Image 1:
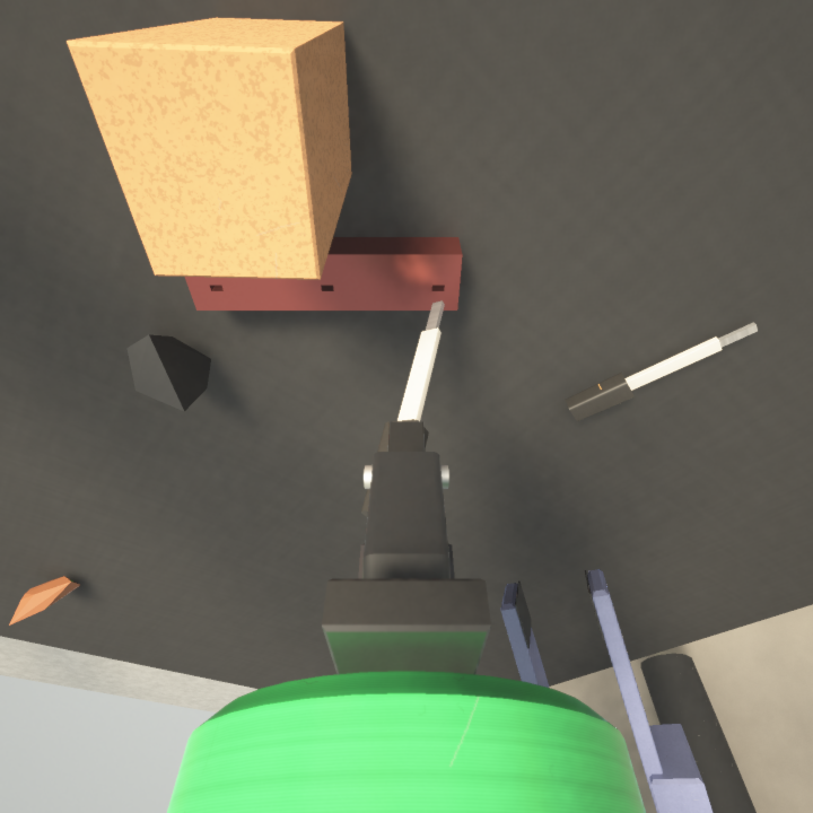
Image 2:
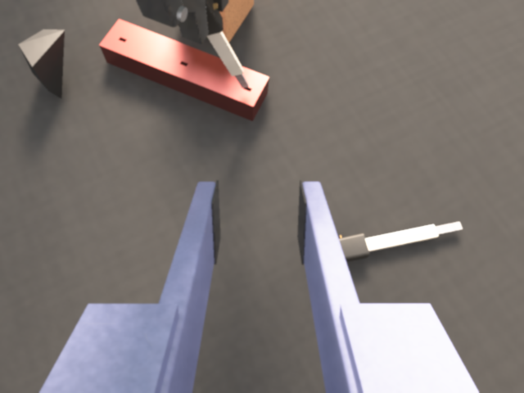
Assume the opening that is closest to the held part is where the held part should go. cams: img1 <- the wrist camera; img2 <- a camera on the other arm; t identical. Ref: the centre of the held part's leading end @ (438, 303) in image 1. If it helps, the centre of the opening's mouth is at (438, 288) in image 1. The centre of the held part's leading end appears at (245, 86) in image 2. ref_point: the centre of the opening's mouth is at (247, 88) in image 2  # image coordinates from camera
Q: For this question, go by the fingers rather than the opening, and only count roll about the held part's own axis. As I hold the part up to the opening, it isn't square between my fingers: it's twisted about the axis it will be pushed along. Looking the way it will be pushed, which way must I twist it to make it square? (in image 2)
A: Clockwise

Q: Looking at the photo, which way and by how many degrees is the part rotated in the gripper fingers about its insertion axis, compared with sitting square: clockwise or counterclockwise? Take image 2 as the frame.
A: counterclockwise, 27°

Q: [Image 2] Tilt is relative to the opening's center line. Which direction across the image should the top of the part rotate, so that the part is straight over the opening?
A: Right

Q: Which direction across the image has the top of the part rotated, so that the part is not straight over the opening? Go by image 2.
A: Left

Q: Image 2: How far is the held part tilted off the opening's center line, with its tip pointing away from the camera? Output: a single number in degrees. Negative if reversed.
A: +8

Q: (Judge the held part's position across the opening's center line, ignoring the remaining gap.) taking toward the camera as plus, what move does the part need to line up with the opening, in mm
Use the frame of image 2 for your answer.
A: -2.6 mm

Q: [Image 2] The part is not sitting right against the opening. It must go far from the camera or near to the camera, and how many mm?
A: Far from the camera, by 2.6 mm.

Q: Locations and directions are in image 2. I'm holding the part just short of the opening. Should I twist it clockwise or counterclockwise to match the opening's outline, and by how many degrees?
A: Clockwise, 28 degrees.

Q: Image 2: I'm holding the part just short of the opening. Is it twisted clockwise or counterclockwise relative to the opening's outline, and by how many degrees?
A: Counterclockwise, 28 degrees.
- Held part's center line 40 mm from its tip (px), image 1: (415, 395)
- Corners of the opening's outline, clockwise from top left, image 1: (432, 285), (444, 285), (444, 291), (431, 291)
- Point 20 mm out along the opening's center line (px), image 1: (441, 318)
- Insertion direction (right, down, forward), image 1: [0.00, -0.68, 0.73]
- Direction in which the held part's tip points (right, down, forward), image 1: [0.22, -0.82, 0.54]
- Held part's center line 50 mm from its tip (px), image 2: (211, 29)
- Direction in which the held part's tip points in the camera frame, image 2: [0.26, 0.25, 0.93]
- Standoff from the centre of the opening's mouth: 5.7 mm
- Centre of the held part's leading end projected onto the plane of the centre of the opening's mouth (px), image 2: (245, 92)
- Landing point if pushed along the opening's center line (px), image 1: (437, 295)
